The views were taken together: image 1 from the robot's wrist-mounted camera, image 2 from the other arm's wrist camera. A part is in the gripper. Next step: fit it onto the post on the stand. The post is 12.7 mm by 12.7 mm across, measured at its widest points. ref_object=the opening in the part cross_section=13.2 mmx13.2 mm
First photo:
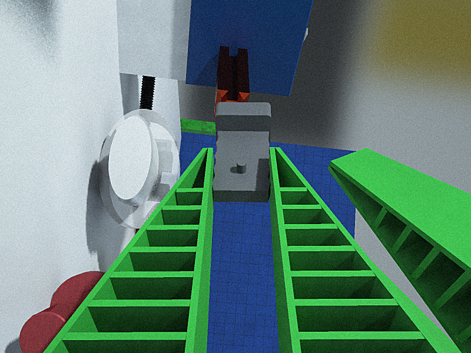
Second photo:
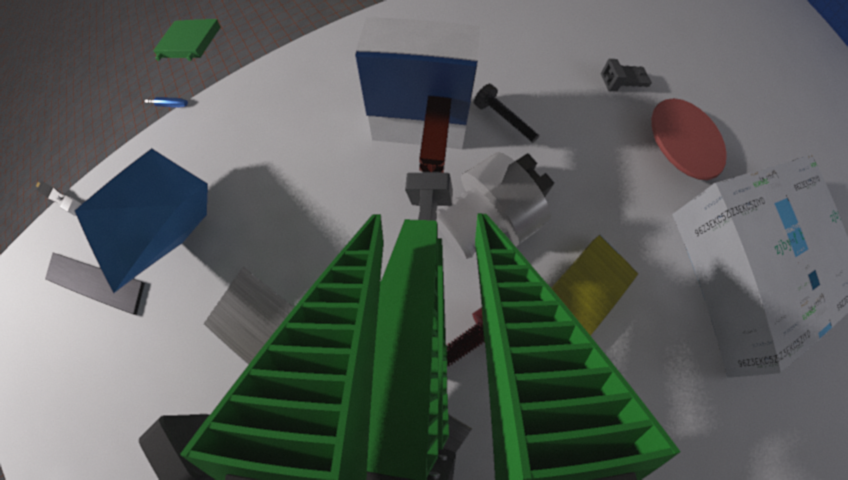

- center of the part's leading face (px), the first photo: (243, 123)
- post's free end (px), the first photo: (231, 107)
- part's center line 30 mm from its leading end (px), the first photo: (241, 178)
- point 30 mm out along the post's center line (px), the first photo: (230, 155)
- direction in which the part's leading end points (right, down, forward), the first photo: [0.04, -0.69, 0.73]
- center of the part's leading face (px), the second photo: (430, 181)
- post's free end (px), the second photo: (431, 169)
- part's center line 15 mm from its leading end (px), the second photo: (428, 211)
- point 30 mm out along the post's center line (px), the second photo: (424, 225)
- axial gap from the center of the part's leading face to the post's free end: 0.0094 m
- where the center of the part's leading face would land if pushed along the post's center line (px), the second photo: (432, 164)
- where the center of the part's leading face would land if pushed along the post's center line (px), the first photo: (243, 110)
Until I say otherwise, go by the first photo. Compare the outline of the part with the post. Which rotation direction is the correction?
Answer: Clockwise
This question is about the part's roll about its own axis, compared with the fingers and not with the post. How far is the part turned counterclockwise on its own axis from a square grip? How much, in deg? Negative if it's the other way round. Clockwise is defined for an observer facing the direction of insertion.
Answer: 0
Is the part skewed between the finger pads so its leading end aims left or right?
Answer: right
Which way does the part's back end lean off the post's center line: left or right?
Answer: left
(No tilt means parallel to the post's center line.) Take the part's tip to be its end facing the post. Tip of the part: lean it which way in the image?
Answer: Left
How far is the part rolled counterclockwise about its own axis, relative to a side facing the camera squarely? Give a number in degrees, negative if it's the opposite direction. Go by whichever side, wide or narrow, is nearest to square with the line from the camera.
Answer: 2
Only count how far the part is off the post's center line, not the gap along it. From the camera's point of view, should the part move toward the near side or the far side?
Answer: Toward the near side.
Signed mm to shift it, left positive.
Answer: 4.7 mm
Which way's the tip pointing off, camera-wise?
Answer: Toward the camera.
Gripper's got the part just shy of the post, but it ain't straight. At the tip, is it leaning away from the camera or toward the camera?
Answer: Toward
